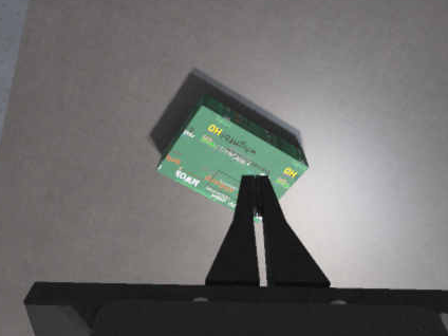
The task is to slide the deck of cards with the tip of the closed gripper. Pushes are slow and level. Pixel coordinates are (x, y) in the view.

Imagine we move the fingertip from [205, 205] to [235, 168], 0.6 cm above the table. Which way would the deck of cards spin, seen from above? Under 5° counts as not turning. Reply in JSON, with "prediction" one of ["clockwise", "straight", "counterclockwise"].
{"prediction": "counterclockwise"}
